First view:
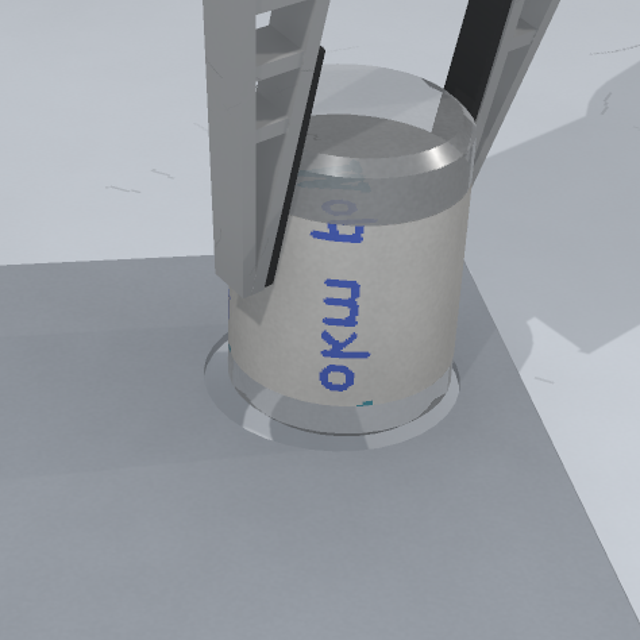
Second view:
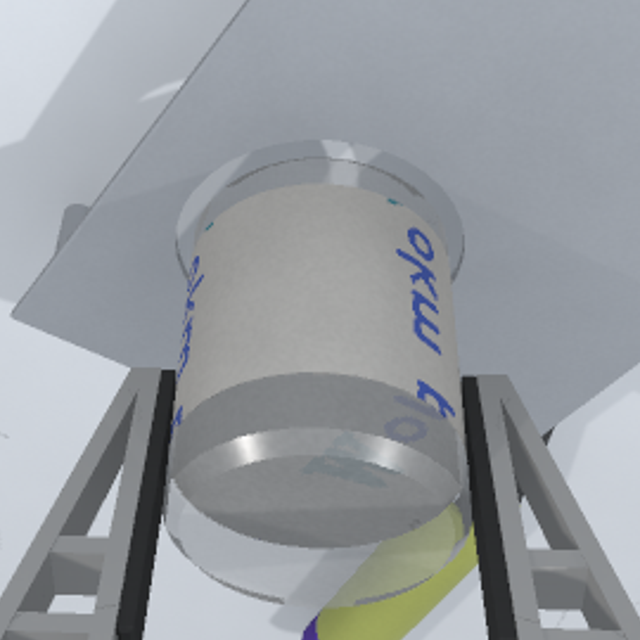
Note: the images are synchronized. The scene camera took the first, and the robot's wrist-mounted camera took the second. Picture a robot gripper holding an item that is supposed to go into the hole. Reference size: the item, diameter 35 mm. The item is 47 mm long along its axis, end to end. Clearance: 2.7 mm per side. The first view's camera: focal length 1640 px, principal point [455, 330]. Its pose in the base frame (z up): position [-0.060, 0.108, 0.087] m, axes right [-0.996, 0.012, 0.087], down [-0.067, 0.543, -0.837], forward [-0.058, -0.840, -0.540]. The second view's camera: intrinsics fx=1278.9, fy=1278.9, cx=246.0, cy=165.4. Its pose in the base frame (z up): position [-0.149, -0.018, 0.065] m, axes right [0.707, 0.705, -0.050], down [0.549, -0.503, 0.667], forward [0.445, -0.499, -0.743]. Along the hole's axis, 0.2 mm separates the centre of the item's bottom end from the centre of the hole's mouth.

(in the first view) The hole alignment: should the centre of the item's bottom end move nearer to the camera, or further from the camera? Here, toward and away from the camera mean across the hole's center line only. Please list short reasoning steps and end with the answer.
The first view: leading end at [339, 377], hole at [332, 373]
The second view: leading end at [319, 242], hole at [319, 249]
Let g be the gap along the axis, d the offset away from the first view's camera, and s the offset to the right in the first view
s ≈ 1.1 mm
In the first view it looks -0.5 mm out along the axis: 0.82 g + 0.57 d = -0.5
In the second view it looks 0.1 mm across the axis (right is positive): -0.72 d - 0.7 s = 0.1
Solving: g = 0.2 mm, d = -1.2 mm
Answer: Further

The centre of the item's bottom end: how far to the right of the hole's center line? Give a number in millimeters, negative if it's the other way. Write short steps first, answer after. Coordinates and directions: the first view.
Leading end at [339, 377], hole at [332, 373]
Gap along the axis ≈ 0.2 mm
Pushed straight in, it lands at [339, 378]
Its miss has a component of 6.9 px to the right
Scale that way ≈ 6.35 px/mm
Offset = 6.9 / 6.35 = 1.1 mm
Answer: 1.1
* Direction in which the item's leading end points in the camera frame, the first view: [-0.09, 0.84, 0.54]
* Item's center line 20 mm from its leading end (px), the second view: [318, 353]
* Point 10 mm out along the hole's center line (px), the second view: [318, 302]
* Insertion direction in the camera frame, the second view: [0.05, -0.67, 0.74]
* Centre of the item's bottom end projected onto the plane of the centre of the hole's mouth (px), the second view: [319, 241]
